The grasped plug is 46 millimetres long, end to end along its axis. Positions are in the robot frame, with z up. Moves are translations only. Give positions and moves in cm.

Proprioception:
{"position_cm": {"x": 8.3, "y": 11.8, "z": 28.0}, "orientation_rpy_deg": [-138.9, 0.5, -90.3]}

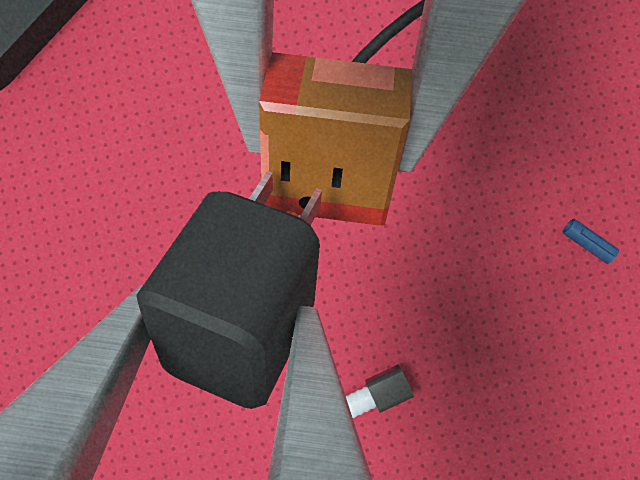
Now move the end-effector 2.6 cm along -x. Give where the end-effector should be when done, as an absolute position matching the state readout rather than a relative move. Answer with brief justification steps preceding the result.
Now at {"x": 8.3, "y": 11.8, "z": 28.0}
Move by {"x": -2.6, "y": 0.0, "z": 0.0}
x: 8.3 - 2.6 = 5.7
y: 11.8 + 0.0 = 11.8
z: 28.0 + 0.0 = 28.0
Answer: {"x": 5.7, "y": 11.8, "z": 28.0}
